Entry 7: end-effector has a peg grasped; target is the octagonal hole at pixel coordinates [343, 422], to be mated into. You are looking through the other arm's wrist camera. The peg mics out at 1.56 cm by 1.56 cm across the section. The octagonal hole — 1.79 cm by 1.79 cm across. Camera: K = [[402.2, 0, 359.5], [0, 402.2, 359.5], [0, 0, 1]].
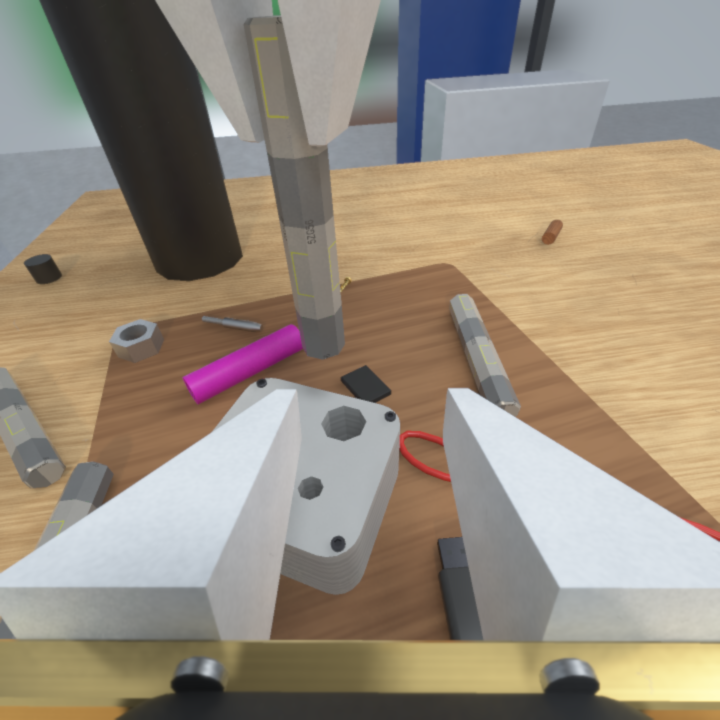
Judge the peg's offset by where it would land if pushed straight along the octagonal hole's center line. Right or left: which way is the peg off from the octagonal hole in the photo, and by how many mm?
Left, 4.3 mm
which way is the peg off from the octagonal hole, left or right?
left
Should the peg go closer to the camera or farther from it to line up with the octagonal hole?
Closer
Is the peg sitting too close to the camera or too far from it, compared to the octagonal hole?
Too far
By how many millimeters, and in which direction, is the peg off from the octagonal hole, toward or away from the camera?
13.3 mm away from the camera
